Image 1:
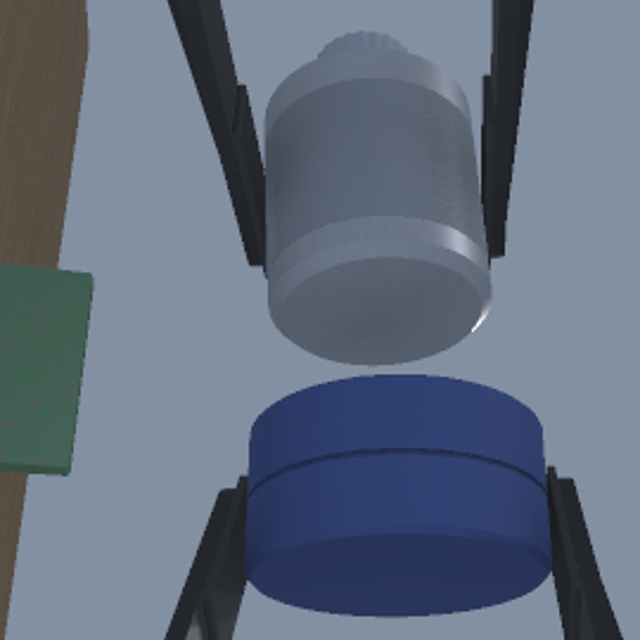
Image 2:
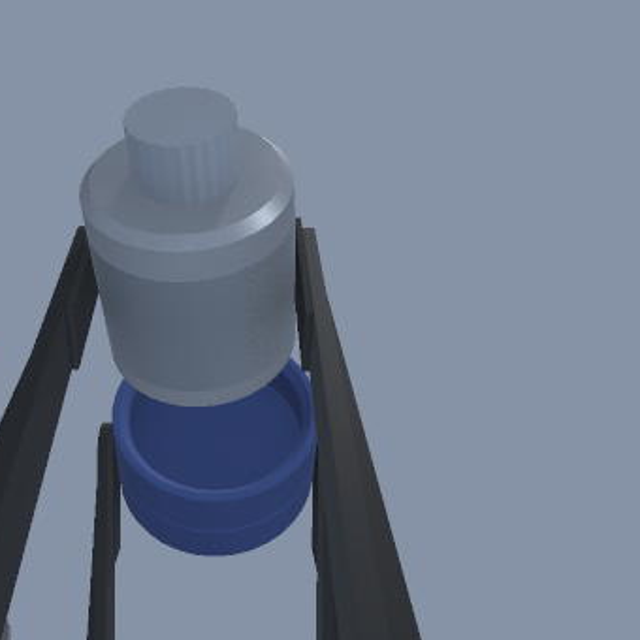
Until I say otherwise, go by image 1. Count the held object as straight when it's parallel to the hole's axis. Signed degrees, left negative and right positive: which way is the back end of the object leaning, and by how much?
-3°
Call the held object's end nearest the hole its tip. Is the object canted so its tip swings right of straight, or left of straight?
Right
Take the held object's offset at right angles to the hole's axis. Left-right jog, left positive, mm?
-2.3 mm
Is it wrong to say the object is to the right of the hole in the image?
Yes
